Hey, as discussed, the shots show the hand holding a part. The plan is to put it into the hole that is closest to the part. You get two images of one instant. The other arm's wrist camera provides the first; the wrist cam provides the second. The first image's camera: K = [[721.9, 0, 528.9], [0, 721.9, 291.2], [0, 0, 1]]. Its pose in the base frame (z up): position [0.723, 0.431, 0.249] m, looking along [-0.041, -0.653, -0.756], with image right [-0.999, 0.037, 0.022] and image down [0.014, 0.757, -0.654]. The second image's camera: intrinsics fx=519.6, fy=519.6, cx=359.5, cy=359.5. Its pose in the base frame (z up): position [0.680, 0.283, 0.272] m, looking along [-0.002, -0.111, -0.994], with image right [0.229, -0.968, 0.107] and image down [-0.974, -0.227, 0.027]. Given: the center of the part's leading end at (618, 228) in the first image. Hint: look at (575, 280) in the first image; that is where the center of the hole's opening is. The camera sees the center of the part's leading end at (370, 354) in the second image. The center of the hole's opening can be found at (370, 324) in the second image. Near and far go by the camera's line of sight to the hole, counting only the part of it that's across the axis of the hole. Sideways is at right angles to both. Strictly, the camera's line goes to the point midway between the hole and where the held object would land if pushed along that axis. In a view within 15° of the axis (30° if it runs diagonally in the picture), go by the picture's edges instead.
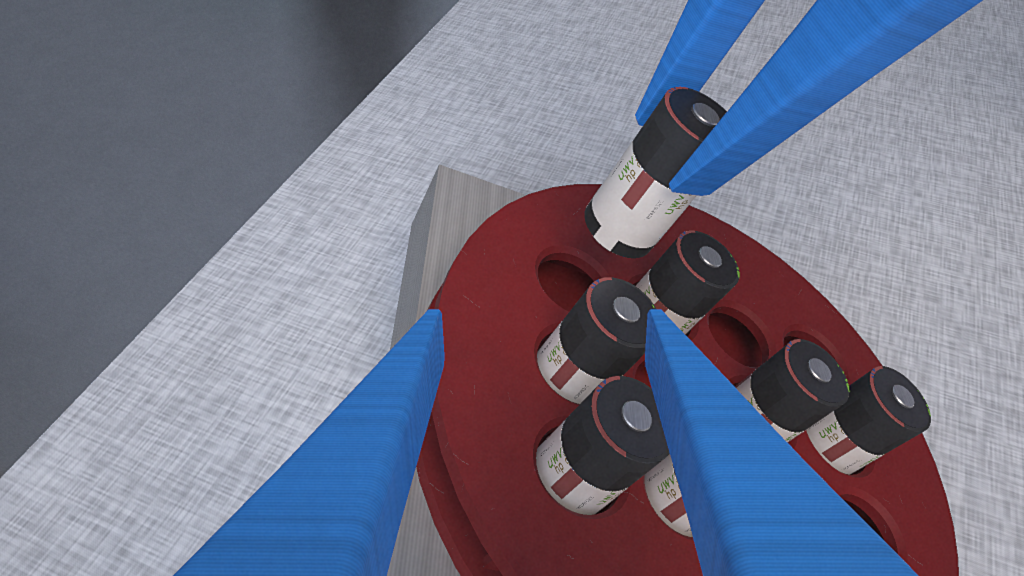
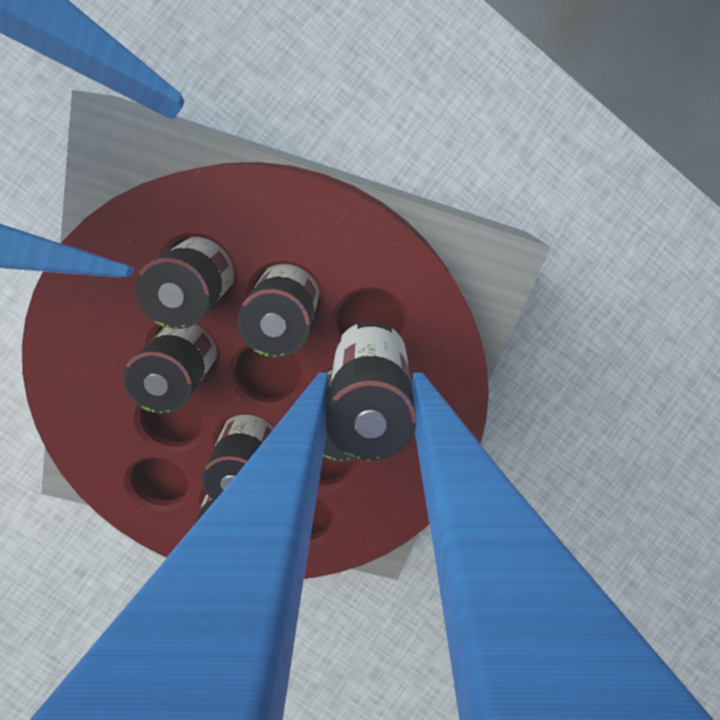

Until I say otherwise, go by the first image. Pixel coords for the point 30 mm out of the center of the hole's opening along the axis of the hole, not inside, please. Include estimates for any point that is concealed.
(617, 225)
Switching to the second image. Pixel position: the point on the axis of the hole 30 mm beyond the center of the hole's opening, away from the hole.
(370, 352)
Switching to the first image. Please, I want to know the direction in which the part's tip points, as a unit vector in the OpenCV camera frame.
[-0.41, 0.59, 0.70]
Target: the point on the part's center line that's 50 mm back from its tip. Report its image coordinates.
(704, 116)
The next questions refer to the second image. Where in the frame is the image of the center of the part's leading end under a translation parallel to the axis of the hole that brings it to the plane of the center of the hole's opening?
(370, 327)
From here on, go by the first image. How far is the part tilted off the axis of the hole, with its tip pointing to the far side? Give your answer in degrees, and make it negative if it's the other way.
1
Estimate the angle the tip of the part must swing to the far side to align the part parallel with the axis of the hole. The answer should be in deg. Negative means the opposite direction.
-1
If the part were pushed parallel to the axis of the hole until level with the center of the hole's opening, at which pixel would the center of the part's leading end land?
(578, 279)
